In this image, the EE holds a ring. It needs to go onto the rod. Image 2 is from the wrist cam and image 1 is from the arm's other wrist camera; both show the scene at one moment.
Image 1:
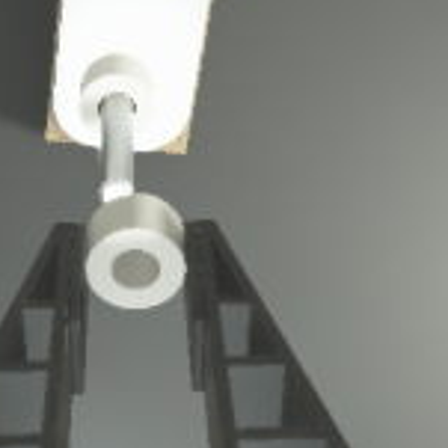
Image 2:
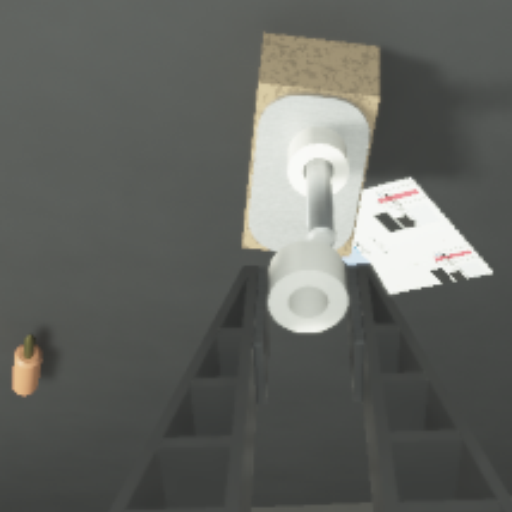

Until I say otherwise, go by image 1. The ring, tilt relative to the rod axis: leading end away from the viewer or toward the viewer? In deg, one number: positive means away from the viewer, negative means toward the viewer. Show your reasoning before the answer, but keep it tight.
Leading end at (135, 231)
10 mm back along its center line: (135, 265)
If it were straight, that would be at (136, 266)
The difference has a component of 0.8 px toward the viewer
At about 4.64 px/mm, that's 0.8 / 4.64 = 0.2 mm
Its tail end leans asin(0.2 / 10) = 1° that way, so its leading end points away from the viewer
So: 1
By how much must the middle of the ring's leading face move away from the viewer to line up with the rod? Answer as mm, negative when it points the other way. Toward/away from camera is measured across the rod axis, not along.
0.0
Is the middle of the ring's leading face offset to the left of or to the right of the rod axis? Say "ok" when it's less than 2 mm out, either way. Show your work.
Leading end at (135, 231), rod at (116, 195)
Gap along the axis ≈ 11.7 mm
Pushed straight on, it lands at (135, 195)
Its miss has a component of 18.8 px to the right
Scale that way ≈ 5.23 px/mm
Offset = 18.8 / 5.23 = 3.6 mm
So: right
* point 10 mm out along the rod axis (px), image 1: (115, 226)
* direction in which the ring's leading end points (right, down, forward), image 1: [-0.02, -0.48, 0.88]
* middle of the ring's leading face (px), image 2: (307, 270)
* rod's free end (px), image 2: (321, 241)
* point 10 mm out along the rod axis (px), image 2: (322, 265)
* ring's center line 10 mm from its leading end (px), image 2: (308, 298)
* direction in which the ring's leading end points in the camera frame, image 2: [-0.05, -0.51, 0.86]
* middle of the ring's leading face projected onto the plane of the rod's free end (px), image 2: (306, 241)
